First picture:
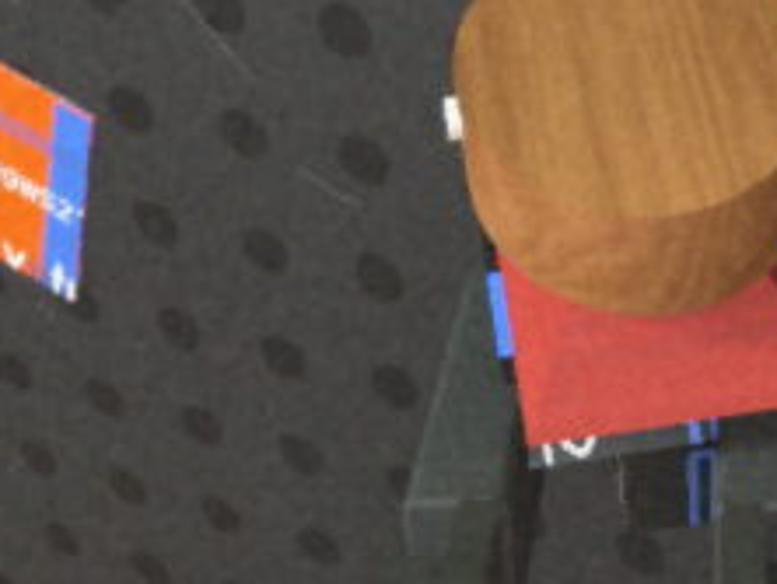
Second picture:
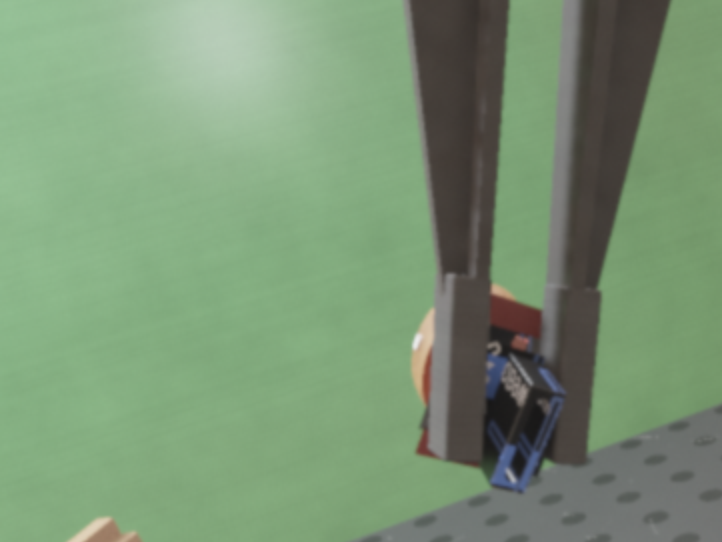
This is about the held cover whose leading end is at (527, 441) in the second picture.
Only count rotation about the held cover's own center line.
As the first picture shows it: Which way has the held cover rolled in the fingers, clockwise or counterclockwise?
Counterclockwise
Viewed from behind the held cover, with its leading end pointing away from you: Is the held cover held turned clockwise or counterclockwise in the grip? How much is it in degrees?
12 deg counterclockwise
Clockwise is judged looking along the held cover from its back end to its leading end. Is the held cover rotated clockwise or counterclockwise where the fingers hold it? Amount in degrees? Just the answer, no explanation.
12 deg counterclockwise
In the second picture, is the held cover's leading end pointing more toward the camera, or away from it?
Toward
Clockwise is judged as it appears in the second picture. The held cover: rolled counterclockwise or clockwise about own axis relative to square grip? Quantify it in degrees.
12 deg clockwise
